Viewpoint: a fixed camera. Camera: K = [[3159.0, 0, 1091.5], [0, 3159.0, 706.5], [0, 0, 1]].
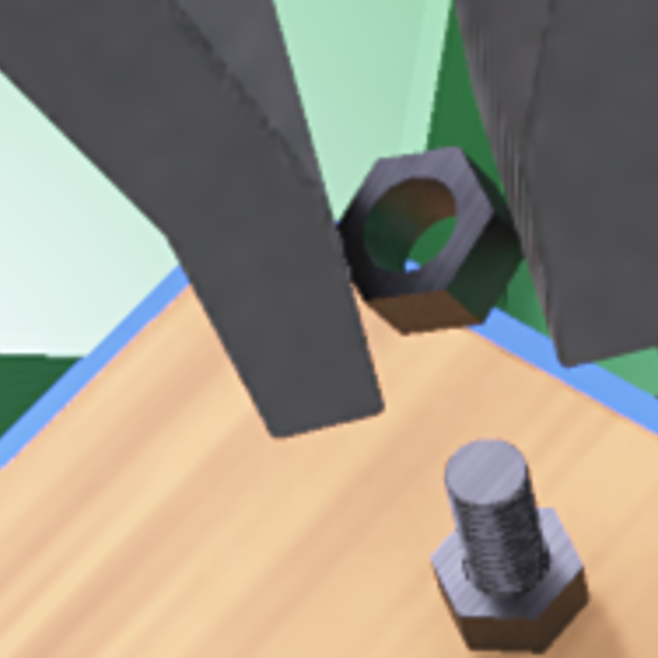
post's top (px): (485, 471)
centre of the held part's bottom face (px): (451, 261)
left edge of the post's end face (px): (443, 479)
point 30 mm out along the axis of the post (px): (419, 188)
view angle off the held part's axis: 40 degrees
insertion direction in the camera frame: [-0.03, 0.51, 0.86]
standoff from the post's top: 27 mm
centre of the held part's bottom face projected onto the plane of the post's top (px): (508, 510)
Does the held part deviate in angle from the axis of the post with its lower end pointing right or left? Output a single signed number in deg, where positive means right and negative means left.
22
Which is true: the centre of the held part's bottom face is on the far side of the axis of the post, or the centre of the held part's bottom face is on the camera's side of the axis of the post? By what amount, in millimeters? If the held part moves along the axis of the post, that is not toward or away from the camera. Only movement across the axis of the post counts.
4 mm to the camera's side
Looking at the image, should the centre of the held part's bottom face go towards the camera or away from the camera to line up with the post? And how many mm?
4 mm away
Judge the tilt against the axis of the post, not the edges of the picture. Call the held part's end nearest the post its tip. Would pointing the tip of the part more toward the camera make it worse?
No
